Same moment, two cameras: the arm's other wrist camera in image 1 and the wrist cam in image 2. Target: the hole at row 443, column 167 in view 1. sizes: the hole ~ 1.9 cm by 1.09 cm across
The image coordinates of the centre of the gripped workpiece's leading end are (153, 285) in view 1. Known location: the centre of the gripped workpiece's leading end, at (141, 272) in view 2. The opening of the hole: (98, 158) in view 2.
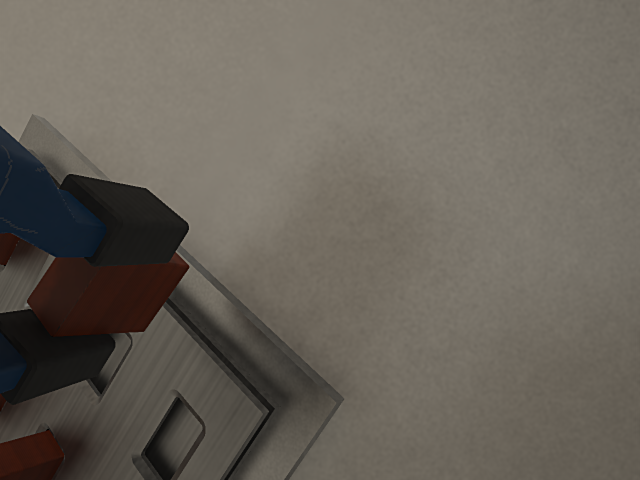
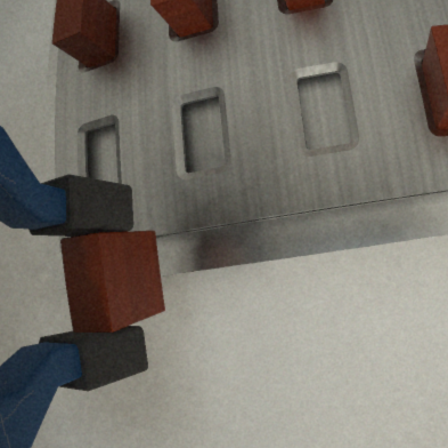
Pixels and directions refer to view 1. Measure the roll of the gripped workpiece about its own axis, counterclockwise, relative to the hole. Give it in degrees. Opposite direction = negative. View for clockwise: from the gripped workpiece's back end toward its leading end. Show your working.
Across its leading end, its midline runs from (131, 318) to (177, 252)
Matched to the hole, that would run from (132, 319) to (176, 251)
So it's rolled about 2° clockwise
So: -2

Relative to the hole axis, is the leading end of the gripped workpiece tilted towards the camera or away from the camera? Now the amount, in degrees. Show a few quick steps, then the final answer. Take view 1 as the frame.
If it were straight, the gripped workpiece would be seen about 48° from end-on
It's seen about 43° from end-on
Its back end leans 48 - 43 = 5° towards the camera, so its leading end points away from the camera
So: away, 5 degrees

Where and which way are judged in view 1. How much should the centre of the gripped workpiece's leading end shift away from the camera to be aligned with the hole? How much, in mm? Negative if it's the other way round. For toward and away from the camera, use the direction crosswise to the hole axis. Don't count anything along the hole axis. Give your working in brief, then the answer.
View 1: leading end at (153, 285), hole at (167, 443)
View 2: leading end at (141, 272), hole at (98, 158)
Let g be the gap along the axis, d the offset away from view 1's camera, and s the offset downward in view 1
s ≈ -35.2 mm
In view 1 it looks -4.6 mm out along the axis: 0.74 g + 0.66 d + 0.14 s = -4.6
In view 2 it looks 21.0 mm across the axis (down is positive): -0.97 d - 0.25 s = 21.0
Solving: g = 11.7 mm, d = -12.6 mm
So: +12.6
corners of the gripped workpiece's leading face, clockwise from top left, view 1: (163, 239), (190, 266), (143, 333), (119, 303)
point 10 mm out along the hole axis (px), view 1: (131, 457)
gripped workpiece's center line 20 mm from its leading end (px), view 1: (71, 279)
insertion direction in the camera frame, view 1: [0.43, 0.12, 0.90]
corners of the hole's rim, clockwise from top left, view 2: (82, 130), (113, 120), (116, 187), (84, 195)
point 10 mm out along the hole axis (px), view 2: (76, 150)
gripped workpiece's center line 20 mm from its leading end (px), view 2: (87, 284)
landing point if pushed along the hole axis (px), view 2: (164, 271)
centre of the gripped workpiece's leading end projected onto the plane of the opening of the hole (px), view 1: (191, 287)

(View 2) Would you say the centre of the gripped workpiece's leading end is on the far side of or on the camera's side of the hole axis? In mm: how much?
camera's side, 27.0 mm

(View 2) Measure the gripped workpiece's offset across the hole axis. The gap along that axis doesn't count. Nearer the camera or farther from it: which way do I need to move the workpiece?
Farther from it.

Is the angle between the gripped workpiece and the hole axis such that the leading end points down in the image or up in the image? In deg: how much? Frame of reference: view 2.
up, 5 degrees

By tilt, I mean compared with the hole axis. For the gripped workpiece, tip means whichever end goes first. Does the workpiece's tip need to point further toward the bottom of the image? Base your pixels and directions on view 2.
Yes
